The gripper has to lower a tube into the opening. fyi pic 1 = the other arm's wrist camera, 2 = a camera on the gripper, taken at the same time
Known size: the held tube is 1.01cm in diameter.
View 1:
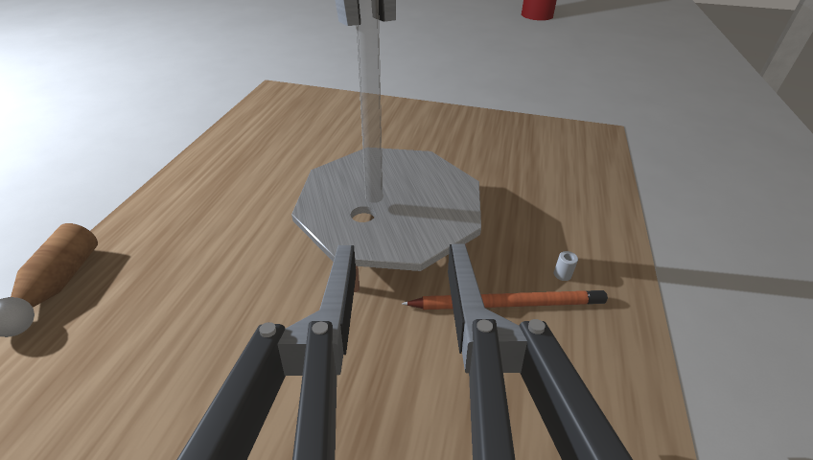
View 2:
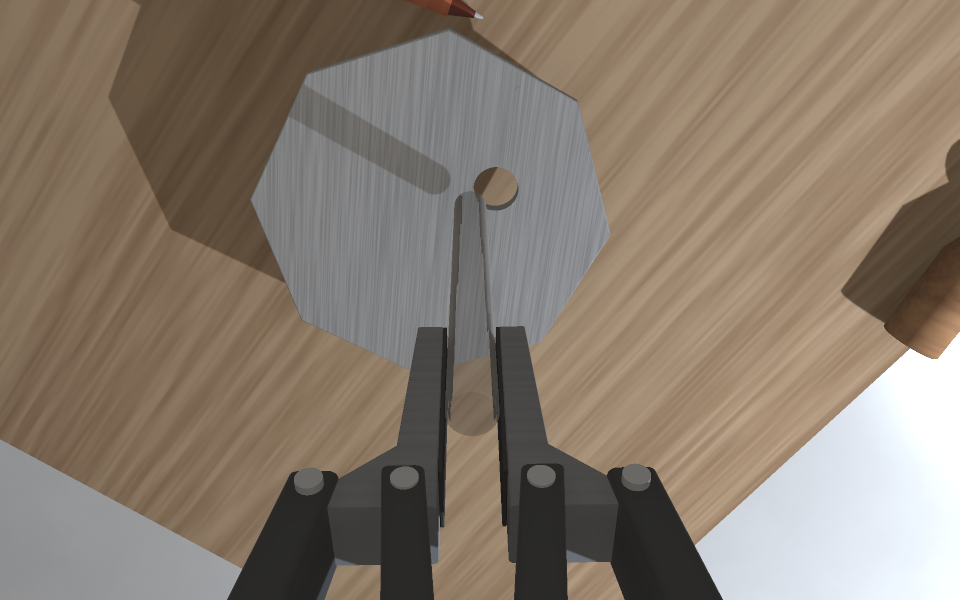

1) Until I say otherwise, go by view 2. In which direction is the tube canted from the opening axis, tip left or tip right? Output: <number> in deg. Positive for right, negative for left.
0
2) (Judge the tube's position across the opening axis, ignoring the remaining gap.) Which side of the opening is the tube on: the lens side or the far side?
the far side
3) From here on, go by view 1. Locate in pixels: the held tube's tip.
(374, 197)
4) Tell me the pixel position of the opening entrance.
(363, 214)
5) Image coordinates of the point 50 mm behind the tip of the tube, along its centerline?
(371, 119)
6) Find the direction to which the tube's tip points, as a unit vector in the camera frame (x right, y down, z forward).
[-0.02, 0.75, 0.67]
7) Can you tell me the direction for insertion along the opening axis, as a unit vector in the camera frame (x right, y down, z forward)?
[-0.02, 0.75, 0.67]
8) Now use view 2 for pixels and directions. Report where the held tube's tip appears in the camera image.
(470, 206)
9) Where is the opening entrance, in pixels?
(495, 189)
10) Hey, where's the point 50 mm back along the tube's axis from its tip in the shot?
(470, 266)
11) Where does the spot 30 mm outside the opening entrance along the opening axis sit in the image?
(499, 219)
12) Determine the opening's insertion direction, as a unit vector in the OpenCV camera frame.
[-0.01, -0.41, 0.91]
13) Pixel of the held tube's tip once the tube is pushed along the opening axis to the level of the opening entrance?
(470, 199)
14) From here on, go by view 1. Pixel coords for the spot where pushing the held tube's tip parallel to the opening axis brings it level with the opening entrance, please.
(374, 207)
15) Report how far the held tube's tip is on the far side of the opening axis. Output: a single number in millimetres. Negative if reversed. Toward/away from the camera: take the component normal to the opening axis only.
6
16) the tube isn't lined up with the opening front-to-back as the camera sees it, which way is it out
back, away from the camera
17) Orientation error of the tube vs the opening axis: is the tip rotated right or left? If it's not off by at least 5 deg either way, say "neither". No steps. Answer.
neither
